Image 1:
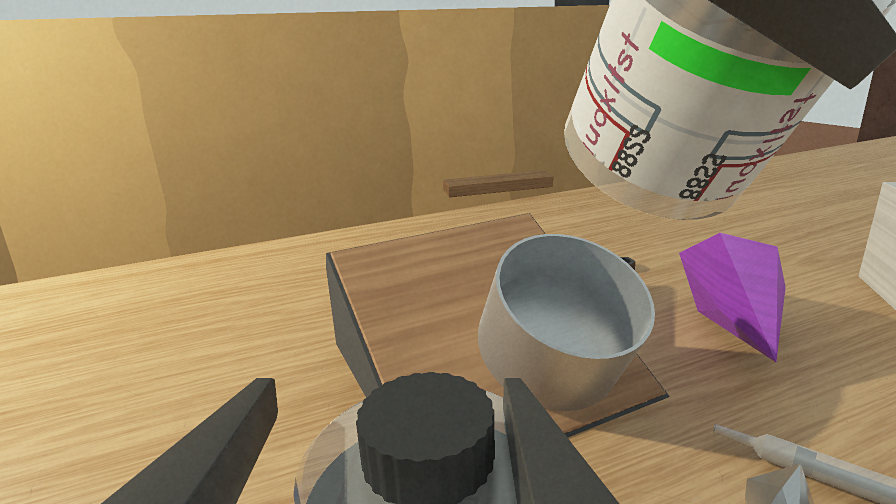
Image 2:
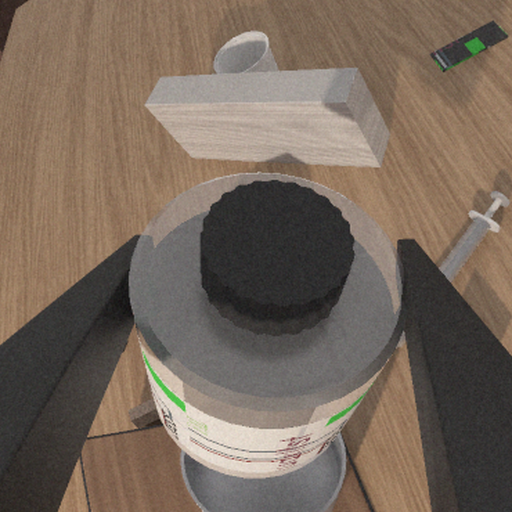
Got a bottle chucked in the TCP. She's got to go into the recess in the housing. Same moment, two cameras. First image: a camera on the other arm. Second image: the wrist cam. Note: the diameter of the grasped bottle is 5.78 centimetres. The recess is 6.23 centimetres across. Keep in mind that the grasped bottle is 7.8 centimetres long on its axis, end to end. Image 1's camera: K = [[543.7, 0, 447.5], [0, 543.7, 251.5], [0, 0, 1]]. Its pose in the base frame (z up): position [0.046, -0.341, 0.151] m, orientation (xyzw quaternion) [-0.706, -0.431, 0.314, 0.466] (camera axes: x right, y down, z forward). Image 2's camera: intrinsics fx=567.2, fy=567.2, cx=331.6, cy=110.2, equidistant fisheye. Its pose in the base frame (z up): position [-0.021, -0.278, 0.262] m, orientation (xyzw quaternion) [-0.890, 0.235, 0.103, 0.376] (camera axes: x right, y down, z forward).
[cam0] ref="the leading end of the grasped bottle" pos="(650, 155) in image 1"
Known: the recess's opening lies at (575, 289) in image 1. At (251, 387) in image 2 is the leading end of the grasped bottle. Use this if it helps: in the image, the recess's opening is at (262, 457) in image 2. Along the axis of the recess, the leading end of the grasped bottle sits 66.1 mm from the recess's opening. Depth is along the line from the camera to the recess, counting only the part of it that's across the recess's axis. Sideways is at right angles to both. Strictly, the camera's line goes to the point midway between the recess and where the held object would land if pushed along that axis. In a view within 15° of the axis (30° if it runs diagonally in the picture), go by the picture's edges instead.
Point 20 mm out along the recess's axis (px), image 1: (592, 255)
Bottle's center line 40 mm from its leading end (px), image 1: (715, 41)
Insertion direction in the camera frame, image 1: [-0.15, 0.70, 0.70]
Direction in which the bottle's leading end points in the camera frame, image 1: [-0.13, 0.61, 0.79]
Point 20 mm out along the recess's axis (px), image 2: (260, 443)
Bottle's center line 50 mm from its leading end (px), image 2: (265, 309)
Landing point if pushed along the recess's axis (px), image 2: (261, 449)
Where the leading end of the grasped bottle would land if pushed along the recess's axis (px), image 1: (583, 289)
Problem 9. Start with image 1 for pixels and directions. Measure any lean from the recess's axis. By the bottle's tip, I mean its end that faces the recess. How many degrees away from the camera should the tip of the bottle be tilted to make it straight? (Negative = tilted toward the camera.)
-7°
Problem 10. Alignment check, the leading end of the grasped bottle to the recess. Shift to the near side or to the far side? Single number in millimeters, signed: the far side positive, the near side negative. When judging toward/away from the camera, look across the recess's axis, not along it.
-2.5
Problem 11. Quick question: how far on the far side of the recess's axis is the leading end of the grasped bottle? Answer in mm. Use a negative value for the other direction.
2.5
